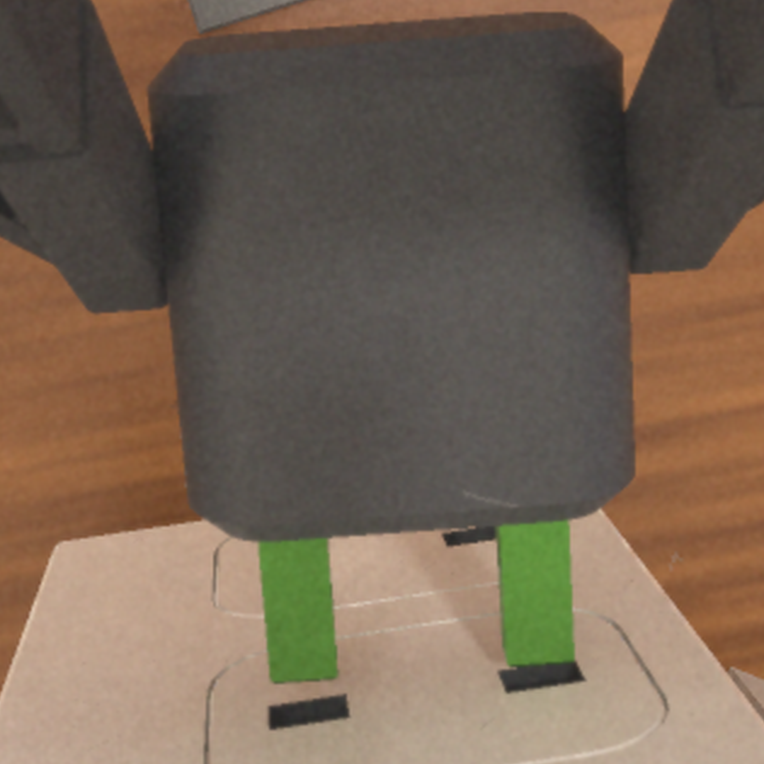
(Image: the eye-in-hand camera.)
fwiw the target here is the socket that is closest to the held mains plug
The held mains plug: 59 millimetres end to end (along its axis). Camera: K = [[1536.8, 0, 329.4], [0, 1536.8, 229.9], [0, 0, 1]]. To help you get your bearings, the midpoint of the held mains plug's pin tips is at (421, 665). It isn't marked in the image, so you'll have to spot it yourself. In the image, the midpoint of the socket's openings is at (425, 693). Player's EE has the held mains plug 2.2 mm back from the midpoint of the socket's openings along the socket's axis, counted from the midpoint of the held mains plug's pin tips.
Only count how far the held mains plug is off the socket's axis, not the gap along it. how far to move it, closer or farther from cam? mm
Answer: closer, 1.4 mm
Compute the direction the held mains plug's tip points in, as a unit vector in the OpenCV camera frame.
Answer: [0.07, 0.97, 0.22]
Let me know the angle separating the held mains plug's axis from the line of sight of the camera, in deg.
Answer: 61°
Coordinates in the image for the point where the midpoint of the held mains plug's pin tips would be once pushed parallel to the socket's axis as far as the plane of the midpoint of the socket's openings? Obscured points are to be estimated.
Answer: (424, 687)
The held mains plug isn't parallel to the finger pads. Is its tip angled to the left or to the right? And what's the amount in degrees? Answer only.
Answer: 0°
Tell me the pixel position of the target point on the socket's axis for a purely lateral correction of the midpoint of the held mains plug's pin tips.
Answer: (422, 671)
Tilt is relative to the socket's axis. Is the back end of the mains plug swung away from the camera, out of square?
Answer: No
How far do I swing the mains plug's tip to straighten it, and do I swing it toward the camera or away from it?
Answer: 5°, toward the camera
